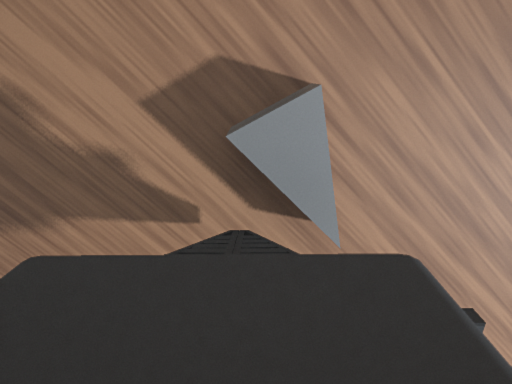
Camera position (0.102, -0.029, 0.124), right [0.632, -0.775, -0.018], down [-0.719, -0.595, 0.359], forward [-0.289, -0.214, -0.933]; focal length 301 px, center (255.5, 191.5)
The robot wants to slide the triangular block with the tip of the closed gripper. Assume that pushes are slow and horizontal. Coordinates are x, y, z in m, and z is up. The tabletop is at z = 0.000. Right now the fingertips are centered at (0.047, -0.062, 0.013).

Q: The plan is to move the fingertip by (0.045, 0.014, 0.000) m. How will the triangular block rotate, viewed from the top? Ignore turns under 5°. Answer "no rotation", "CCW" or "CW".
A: CW

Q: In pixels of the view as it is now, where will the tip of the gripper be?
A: (284, 135)

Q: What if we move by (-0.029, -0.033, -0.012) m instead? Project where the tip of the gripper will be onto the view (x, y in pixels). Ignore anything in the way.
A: (258, 300)

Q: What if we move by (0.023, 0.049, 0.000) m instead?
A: (172, 119)

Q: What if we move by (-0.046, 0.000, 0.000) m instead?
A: (178, 305)

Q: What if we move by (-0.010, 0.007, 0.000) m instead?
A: (211, 244)
